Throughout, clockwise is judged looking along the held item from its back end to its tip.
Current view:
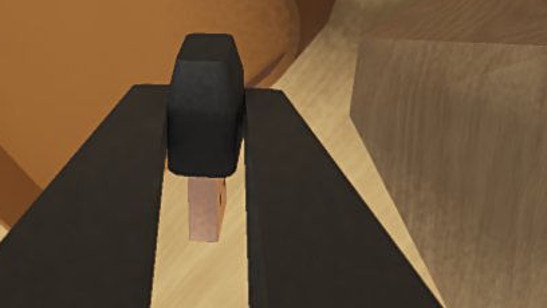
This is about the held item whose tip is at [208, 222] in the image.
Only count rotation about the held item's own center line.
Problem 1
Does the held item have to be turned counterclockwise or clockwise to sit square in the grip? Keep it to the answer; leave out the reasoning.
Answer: Counterclockwise
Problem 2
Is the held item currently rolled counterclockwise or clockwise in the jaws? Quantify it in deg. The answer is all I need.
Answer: 6 degrees clockwise
